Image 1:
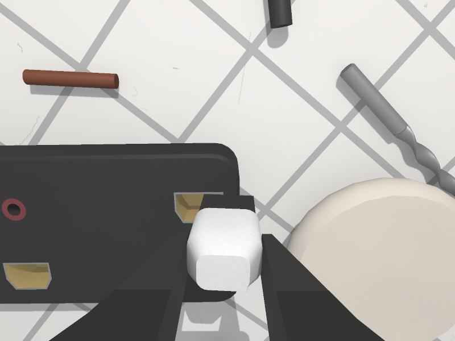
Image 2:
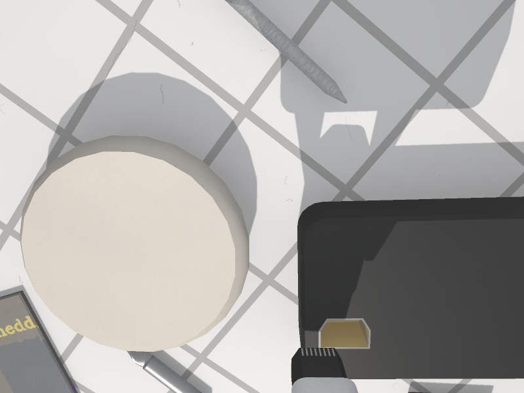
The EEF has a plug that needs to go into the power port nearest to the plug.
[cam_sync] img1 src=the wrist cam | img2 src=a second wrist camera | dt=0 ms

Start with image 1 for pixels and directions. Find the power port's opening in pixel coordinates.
(199, 207)
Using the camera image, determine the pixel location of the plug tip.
(228, 209)
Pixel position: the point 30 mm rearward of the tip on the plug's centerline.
(224, 260)
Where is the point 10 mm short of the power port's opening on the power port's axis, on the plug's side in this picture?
(196, 219)
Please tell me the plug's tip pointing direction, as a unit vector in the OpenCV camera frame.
[0.04, -0.29, 0.96]
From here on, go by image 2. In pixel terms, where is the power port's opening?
(344, 333)
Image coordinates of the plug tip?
(316, 361)
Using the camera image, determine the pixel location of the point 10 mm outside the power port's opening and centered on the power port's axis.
(350, 353)
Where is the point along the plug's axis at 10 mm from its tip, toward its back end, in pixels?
(320, 384)
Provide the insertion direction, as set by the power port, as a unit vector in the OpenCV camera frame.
[0.04, -0.26, 0.96]
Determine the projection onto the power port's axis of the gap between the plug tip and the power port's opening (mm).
9.3 mm
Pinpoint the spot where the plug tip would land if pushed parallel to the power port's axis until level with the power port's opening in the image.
(313, 342)
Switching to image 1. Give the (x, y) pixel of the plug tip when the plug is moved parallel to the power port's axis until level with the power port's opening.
(228, 198)
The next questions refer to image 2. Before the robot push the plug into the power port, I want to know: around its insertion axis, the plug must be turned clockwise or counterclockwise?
Counterclockwise
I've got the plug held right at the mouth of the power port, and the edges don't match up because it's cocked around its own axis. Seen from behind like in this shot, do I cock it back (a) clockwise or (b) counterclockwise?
b
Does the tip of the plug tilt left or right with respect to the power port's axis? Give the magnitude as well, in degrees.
left, 2 degrees
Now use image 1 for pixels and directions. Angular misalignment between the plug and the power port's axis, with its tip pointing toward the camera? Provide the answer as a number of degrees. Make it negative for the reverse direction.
1
